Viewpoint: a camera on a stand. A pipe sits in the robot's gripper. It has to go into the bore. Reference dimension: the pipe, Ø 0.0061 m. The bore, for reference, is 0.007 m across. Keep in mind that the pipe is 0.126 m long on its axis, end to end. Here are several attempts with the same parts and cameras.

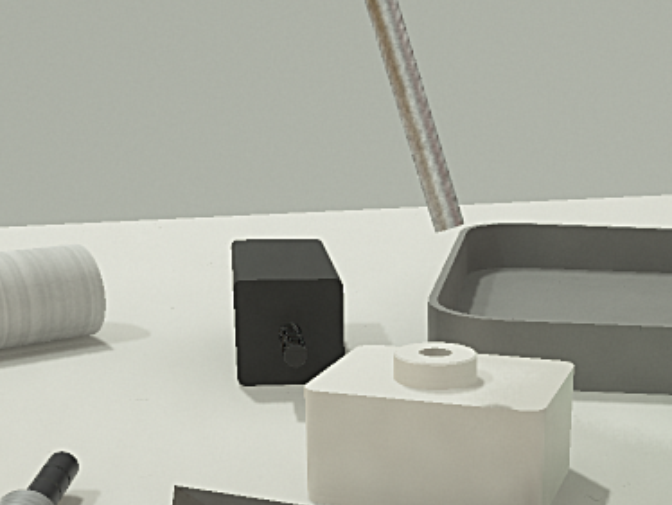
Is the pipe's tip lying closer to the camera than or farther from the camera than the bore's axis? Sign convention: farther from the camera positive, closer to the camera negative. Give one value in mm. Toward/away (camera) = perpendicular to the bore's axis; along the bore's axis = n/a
-2.0
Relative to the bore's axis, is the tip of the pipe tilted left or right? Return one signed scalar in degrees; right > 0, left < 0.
18
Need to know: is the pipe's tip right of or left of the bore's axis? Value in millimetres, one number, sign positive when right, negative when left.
2.6
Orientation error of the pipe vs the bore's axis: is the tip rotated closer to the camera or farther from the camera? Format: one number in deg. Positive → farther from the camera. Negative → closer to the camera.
-6
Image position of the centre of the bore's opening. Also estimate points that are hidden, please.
(435, 352)
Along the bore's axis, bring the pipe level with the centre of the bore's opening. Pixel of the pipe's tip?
(448, 355)

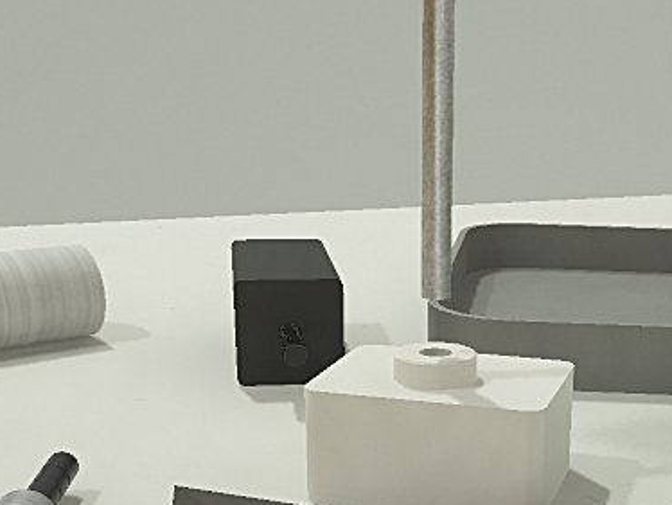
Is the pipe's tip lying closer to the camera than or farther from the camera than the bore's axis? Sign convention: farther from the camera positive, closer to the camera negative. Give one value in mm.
0.0
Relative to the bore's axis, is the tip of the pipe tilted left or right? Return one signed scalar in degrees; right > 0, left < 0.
0
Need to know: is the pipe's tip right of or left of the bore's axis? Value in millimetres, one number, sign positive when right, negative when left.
0.0
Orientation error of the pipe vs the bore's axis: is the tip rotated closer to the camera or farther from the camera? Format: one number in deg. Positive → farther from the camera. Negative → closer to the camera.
0
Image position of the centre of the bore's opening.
(435, 352)
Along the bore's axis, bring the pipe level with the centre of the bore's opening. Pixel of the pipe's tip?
(435, 352)

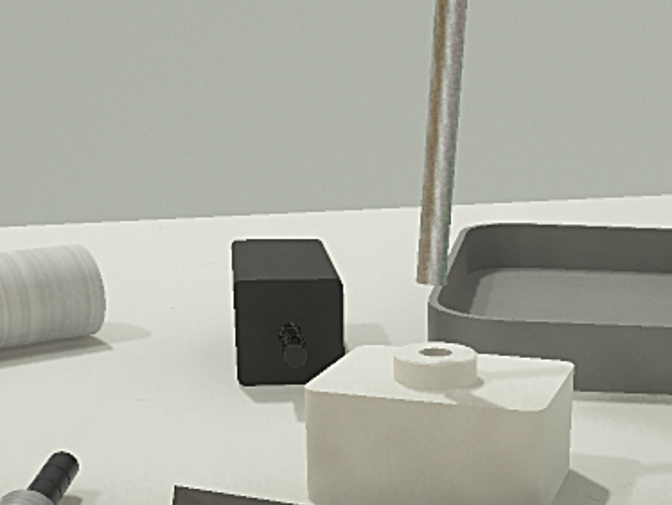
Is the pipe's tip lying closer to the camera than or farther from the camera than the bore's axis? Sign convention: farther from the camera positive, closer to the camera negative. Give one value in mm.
-0.6
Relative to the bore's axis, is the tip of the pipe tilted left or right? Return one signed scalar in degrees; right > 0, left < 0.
-4
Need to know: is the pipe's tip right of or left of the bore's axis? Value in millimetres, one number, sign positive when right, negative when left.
-1.1
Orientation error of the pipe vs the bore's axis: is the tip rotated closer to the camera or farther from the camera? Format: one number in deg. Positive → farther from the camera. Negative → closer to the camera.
-4
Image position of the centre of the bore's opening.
(435, 352)
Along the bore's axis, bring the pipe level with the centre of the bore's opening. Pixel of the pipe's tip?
(430, 353)

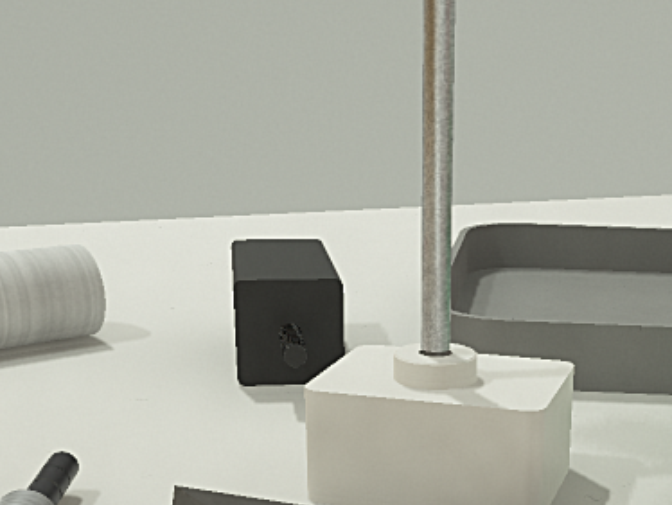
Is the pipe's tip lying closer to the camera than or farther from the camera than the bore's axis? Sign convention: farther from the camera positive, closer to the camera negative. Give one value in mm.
-0.1
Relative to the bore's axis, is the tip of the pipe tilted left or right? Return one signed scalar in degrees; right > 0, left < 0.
0
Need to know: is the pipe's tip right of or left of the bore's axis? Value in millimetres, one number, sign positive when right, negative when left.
-0.1
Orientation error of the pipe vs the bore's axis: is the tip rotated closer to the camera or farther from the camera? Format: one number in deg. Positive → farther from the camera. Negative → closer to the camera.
0
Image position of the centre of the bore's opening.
(435, 352)
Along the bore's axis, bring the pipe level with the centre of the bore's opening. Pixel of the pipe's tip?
(435, 352)

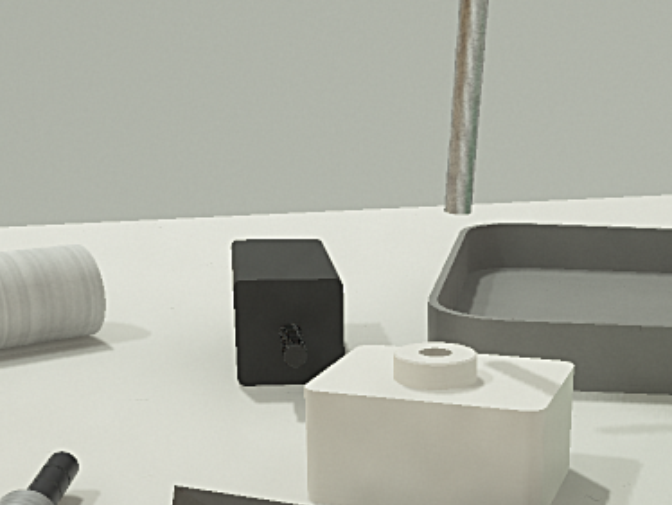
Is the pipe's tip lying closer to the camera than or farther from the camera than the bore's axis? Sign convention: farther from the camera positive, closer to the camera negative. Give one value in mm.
29.2
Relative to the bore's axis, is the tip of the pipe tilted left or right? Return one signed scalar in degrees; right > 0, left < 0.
-4
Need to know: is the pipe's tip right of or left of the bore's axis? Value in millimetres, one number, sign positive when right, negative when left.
4.3
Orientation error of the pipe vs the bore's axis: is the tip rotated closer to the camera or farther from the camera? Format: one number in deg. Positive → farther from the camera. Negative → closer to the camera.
4
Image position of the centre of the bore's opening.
(435, 352)
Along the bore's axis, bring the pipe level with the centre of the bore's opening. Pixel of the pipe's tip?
(456, 319)

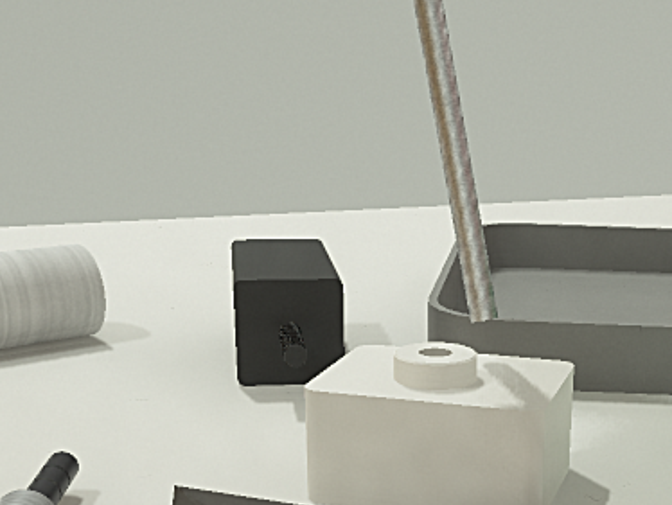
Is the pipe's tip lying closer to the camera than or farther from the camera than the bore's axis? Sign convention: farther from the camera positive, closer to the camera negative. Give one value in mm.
15.2
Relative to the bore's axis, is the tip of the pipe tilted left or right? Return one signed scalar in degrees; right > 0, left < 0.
11
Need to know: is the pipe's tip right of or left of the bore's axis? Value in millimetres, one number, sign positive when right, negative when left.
10.3
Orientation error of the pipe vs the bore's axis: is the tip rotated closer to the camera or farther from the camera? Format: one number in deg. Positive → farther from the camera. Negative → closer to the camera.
-11
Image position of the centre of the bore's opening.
(435, 352)
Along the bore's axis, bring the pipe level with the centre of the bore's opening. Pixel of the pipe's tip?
(484, 335)

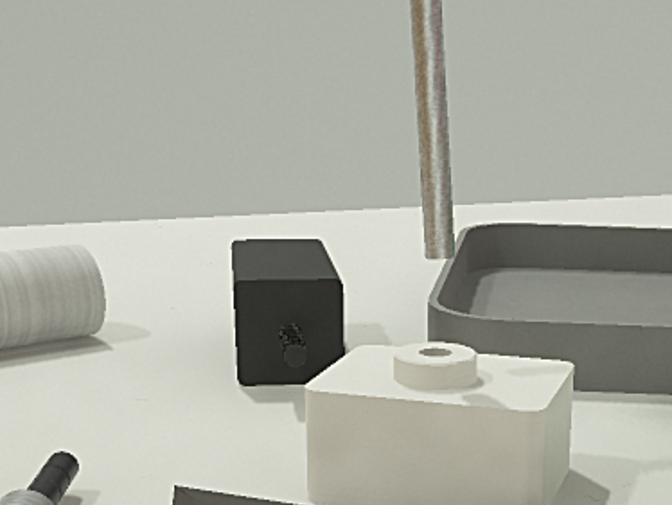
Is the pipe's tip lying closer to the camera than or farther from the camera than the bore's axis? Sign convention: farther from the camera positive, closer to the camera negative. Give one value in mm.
1.3
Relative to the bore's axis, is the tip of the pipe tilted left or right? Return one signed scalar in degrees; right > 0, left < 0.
4
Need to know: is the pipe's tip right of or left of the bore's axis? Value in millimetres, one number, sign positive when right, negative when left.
0.8
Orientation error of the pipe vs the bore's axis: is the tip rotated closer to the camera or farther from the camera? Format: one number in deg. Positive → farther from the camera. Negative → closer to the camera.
-4
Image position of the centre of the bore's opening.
(435, 352)
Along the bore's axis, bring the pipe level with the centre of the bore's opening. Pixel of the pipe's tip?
(439, 350)
